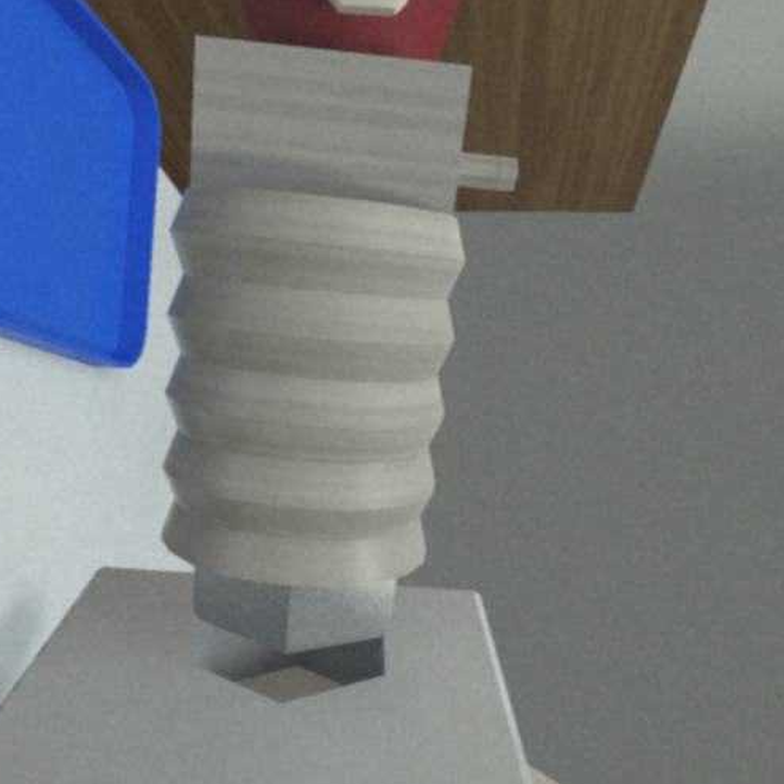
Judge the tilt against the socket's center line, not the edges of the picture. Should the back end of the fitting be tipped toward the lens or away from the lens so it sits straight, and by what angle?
Toward the lens, 5°

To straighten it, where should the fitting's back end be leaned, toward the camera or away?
It should be leaned toward the camera.

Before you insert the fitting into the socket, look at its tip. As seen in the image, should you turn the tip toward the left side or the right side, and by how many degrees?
The right side, 2 degrees

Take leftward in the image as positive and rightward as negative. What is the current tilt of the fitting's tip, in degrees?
2°

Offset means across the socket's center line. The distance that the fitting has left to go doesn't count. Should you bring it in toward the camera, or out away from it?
Out away from it
